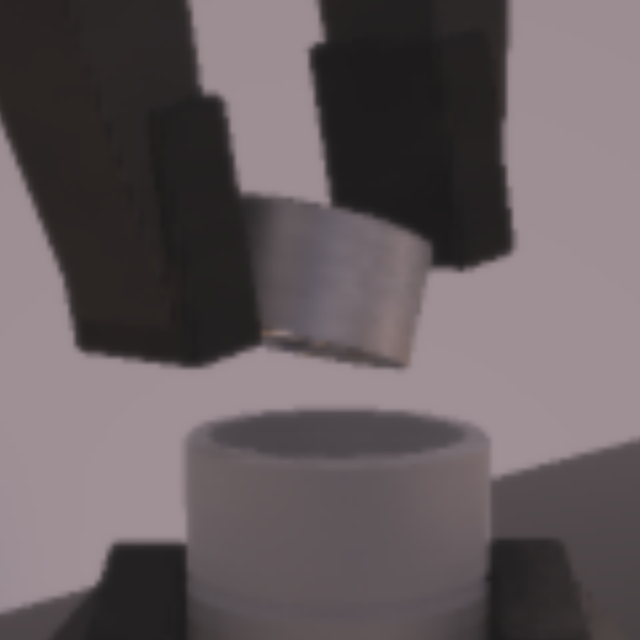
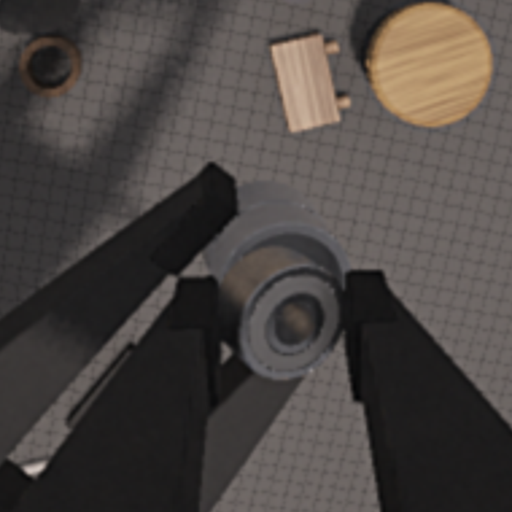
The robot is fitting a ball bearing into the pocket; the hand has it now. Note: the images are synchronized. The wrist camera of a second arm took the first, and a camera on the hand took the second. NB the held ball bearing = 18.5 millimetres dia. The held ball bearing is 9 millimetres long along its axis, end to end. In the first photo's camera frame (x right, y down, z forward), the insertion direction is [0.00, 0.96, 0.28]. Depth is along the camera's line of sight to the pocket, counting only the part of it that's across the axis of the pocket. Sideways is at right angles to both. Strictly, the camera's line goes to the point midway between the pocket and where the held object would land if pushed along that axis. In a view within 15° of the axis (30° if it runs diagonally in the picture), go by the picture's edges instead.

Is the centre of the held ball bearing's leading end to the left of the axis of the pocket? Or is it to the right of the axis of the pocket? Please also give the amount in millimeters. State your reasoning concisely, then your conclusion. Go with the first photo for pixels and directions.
Leading end at [281, 341], pocket at [337, 432]
Gap along the axis ≈ 7.1 mm
Pushed straight in, it lands at [281, 438]
Its miss has a component of 55.8 px left
Scale that way ≈ 13.76 px/mm
Offset = 55.8 / 13.76 = 4.1 mm
Answer: Left, 4.1 mm

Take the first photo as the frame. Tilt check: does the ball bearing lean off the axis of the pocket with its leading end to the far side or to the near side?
Near side

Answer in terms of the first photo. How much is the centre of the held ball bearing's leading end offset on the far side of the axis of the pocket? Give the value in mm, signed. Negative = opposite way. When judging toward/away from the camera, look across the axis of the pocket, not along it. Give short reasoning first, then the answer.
The first photo: leading end at [281, 341], pocket at [337, 432]
The second photo: leading end at [267, 303], pocket at [286, 287]
Let g be the gap along the axis, d the offset away from the first photo's camera, and s the offset to the right in the first photo
s ≈ -4.1 mm
In the first photo it looks 6.5 mm out along the axis: 0.98 g + 0.18 d = 6.5
In the second photo it looks -3.8 mm across the axis (right is positive): 0.91 d + 0.41 s = -3.8
Solving: g = 7.1 mm, d = -2.3 mm
Answer: -2.3

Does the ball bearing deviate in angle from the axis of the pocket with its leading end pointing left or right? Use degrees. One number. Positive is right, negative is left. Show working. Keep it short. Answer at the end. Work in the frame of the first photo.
Leading end at [281, 341]
10 mm back along its center line: [310, 206]
If it were straight, that would be at [281, 202]
The difference has a component of 28.9 px right
At about 14.07 px/mm, that's 28.9 / 14.07 = 2.1 mm
Its tail end leans asin(2.1 / 10) = 12° that way, so its leading end points left
Answer: -12
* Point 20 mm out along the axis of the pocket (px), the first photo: [338, 159]
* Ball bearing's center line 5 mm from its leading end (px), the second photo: [282, 314]
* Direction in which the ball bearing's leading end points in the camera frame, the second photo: [-0.47, -0.36, 0.80]
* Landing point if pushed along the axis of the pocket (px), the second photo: [258, 285]

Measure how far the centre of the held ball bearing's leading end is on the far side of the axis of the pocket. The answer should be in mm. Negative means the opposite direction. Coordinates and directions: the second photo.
-2.6

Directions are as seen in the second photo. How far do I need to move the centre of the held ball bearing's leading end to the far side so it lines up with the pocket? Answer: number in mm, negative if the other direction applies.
+2.6
